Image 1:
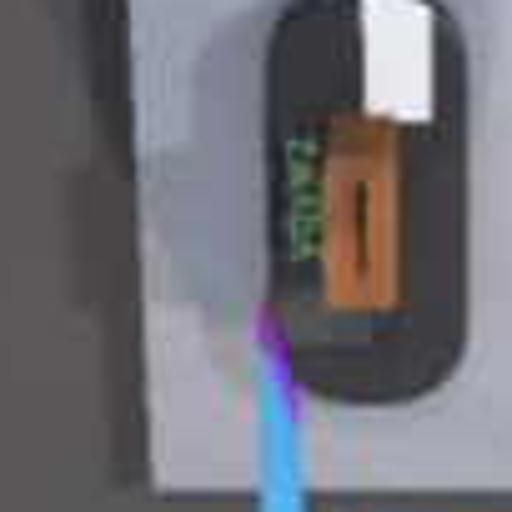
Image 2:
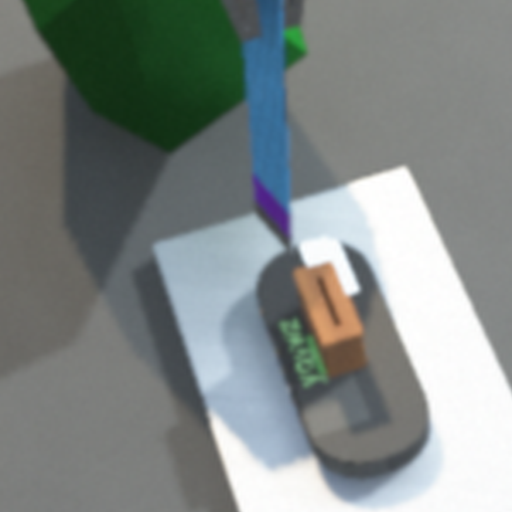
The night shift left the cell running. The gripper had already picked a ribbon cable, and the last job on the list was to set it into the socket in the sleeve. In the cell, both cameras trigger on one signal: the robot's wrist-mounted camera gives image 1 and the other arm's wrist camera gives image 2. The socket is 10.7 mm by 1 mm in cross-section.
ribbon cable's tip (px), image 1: (279, 329)
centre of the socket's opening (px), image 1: (359, 233)
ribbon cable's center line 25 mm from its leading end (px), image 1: (282, 501)
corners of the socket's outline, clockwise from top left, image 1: (354, 186), (363, 186), (365, 281), (355, 281)
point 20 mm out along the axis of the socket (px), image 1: (351, 343)
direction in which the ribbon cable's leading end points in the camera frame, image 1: [-0.08, -0.31, 0.95]
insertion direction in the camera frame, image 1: [0.00, -0.30, 0.95]
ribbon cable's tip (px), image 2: (274, 234)
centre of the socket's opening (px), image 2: (327, 300)
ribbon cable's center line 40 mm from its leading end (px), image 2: (263, 46)
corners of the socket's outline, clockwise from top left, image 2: (315, 278), (321, 276), (340, 324), (334, 325)
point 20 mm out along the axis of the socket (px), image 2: (316, 225)
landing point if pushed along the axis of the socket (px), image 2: (288, 307)
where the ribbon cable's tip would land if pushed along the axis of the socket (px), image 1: (293, 223)

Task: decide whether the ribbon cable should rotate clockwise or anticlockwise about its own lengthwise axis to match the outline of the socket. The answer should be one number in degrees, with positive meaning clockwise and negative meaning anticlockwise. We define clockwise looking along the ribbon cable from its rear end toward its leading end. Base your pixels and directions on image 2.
17

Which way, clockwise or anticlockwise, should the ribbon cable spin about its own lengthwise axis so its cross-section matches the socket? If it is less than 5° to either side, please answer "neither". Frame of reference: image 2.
clockwise

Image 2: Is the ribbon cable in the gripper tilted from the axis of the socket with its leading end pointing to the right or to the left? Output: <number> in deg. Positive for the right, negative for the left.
-5

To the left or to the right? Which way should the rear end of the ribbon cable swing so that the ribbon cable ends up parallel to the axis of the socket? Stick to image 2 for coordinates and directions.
left

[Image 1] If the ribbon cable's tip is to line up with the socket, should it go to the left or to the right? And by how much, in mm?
right, 6.7 mm

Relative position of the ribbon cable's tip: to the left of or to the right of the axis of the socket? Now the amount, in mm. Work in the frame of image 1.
left, 6.7 mm

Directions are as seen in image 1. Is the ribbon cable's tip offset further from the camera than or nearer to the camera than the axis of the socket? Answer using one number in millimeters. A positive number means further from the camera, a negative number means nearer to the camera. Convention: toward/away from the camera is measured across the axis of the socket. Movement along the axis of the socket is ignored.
-0.4
